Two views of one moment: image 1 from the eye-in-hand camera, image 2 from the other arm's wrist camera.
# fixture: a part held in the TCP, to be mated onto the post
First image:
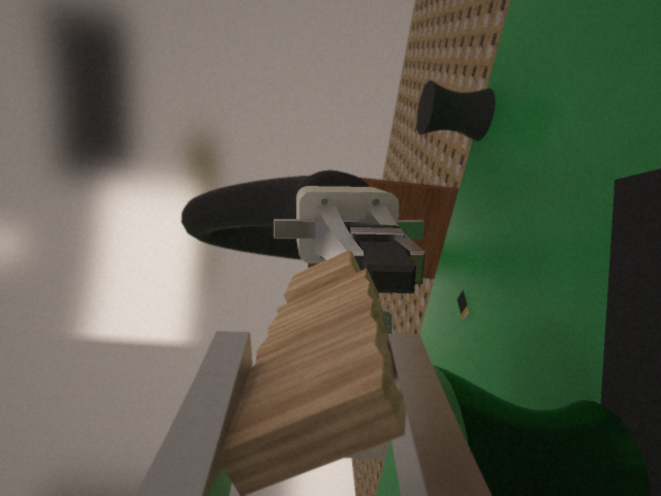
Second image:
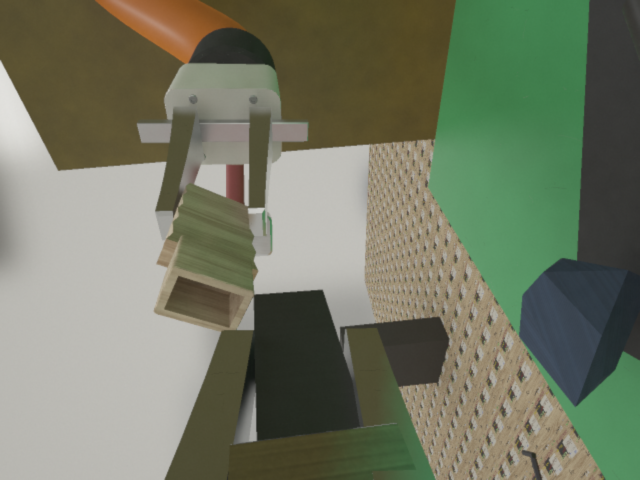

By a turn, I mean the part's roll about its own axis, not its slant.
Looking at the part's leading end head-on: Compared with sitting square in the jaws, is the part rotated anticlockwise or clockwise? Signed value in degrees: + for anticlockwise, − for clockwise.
-27

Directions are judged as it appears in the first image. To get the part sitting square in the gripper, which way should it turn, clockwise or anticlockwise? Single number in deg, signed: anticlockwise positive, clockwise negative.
-27

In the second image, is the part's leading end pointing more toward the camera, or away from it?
toward

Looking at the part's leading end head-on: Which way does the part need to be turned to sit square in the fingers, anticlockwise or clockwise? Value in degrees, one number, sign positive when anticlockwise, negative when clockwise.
+27

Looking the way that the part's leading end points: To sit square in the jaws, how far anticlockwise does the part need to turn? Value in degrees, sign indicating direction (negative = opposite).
-27
